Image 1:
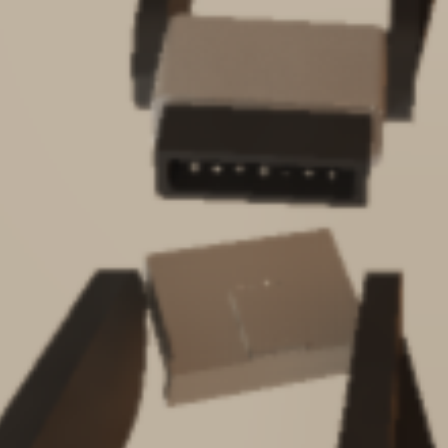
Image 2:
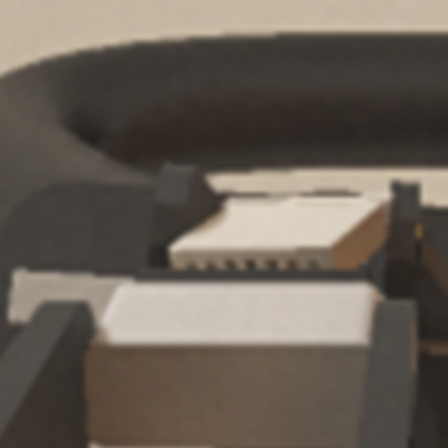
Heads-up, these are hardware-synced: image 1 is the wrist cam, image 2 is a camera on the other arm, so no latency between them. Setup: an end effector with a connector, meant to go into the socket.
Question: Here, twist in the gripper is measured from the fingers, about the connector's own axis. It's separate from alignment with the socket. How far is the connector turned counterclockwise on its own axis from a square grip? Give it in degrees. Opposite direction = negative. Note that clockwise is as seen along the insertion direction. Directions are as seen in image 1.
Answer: -14
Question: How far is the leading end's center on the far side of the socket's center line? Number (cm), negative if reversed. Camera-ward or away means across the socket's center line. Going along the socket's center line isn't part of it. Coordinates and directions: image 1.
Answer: 0.04
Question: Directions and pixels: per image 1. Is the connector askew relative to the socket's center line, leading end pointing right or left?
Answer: left
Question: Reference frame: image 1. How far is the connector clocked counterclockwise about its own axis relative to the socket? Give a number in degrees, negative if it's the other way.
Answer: -9
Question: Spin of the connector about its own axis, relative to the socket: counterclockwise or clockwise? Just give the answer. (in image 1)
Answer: clockwise
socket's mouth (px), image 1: [262, 179]
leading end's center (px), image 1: [236, 253]
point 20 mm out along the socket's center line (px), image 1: [245, 306]
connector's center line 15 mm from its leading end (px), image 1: [269, 351]
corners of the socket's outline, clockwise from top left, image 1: [166, 159], [356, 168], [355, 199], [168, 190]
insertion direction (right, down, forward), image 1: [0.00, -0.64, 0.77]
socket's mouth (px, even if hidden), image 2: [256, 305]
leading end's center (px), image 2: [251, 266]
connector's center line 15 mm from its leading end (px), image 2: [303, 225]
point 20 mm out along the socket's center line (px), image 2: [273, 244]
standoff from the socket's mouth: 1.20 cm
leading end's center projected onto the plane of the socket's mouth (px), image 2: [239, 304]
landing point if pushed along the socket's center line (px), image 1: [246, 179]
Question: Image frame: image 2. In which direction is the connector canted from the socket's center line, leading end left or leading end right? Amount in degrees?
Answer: left, 20°
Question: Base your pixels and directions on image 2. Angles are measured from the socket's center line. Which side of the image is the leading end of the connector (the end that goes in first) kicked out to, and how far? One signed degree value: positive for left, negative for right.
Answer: 20°
